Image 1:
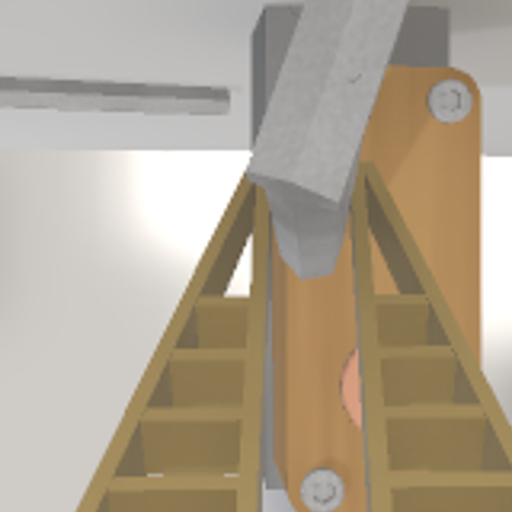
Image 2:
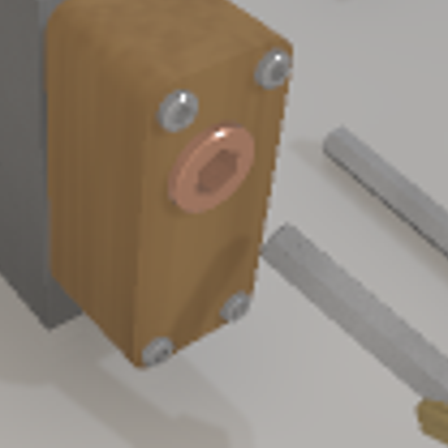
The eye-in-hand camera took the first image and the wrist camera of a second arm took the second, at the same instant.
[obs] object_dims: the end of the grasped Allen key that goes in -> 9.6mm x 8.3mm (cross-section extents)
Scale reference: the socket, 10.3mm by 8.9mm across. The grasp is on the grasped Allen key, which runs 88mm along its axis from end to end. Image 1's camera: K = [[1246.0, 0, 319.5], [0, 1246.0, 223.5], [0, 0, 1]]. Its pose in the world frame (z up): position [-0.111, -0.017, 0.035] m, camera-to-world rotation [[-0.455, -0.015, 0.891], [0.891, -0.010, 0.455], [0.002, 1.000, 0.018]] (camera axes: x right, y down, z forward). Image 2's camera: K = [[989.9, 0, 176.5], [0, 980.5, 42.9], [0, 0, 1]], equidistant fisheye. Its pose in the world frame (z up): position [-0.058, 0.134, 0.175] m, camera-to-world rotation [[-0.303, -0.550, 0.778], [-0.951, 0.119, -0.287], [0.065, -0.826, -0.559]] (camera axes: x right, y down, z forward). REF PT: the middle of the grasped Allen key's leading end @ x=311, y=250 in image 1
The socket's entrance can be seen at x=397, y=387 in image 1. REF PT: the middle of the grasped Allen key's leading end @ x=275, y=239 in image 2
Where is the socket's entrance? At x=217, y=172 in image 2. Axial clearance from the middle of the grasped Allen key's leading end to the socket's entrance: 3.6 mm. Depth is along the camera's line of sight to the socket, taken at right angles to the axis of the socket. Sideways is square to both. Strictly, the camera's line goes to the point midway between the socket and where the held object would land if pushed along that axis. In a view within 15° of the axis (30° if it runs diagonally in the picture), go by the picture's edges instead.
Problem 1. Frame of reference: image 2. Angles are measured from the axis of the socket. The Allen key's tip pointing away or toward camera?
toward

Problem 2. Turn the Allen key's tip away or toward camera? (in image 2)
away

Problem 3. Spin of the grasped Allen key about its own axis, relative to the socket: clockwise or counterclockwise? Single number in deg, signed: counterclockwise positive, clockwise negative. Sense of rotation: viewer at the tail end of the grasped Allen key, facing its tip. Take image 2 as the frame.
-19.5

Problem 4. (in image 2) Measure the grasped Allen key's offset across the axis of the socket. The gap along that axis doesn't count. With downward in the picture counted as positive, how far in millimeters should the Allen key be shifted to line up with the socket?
-2.5 mm

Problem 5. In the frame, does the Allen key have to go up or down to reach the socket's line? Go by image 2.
It has to go up in the frame.

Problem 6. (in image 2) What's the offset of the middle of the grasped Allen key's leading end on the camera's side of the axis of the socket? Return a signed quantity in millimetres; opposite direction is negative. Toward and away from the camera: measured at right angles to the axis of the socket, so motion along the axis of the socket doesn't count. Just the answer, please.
-25.6

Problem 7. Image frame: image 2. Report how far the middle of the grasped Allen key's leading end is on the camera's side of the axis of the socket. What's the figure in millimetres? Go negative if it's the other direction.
-25.6
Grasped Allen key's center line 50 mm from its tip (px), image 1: x=311, y=199
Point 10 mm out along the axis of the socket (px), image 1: x=409, y=397
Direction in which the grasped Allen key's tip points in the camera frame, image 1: [-0.01, 0.14, 0.99]
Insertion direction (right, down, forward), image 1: [-0.11, -0.02, 0.99]
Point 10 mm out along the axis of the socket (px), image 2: x=256, y=205
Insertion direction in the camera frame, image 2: [-0.62, -0.47, 0.63]
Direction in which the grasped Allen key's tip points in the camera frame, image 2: [-0.68, -0.56, 0.47]
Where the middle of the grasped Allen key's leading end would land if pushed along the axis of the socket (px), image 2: x=262, y=228
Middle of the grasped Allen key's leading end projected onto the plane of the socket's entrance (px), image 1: x=309, y=249

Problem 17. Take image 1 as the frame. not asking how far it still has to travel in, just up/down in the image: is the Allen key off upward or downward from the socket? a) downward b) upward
b
